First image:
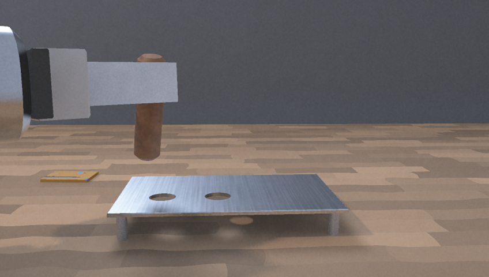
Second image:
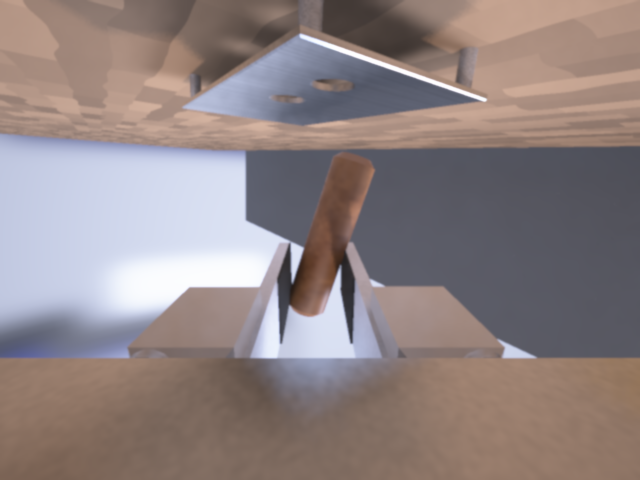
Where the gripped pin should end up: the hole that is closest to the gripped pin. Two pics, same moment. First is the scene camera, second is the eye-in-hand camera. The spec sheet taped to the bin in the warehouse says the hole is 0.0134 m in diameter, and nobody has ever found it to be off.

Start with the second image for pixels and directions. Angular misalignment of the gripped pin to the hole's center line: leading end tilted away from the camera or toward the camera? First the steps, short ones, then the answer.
If it were straight, the gripped pin would be seen about 88° from end-on
It's seen about 84° from end-on
Its tail end leans 88 - 84 = 4° toward the camera, so its leading end points away from the camera
=> away

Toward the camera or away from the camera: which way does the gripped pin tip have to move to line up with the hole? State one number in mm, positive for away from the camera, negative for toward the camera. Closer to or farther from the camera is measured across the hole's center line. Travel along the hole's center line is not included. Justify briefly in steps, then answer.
The second image: leading end at (356, 156), hole at (333, 85)
The first image: leading end at (146, 156), hole at (162, 197)
Let g be the gap along the axis, d the offset away from the second image's camera, and s the offset to the right in the second image
s ≈ 8.5 mm
In the second image it looks 18.3 mm out along the axis: 0.97 g + 0.23 d - 0.01 s = 18.3
In the first image it looks -7.2 mm across the axis (right is positive): 0.84 d - 0.54 s = -7.2
Solving: g = 19.7 mm, d = -3.1 mm
=> 3.1

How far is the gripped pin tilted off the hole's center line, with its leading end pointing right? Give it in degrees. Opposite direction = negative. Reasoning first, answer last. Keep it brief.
Leading end at (356, 156)
50 mm back along its center line: (305, 305)
If it were straight, that would be at (342, 308)
The difference has a component of 36.6 px left
At about 2.96 px/mm, that's 36.6 / 2.96 = 12.4 mm
Its tail end leans asin(12.4 / 50) = 14° that way, so its leading end points right
=> 14
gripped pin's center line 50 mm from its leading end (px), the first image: (151, 59)
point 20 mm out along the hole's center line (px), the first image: (161, 157)
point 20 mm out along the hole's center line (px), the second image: (328, 156)
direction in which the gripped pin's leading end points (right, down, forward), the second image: [0.31, -0.93, -0.21]
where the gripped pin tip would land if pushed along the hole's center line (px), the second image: (362, 83)
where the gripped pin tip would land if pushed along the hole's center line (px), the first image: (148, 194)

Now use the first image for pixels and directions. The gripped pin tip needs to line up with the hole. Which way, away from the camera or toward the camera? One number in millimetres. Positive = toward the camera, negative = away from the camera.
5.5

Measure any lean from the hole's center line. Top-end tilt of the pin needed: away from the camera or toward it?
The top end needs tilting 14° away from the camera.

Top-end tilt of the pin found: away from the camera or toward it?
The top end is tilted 14° toward the camera.
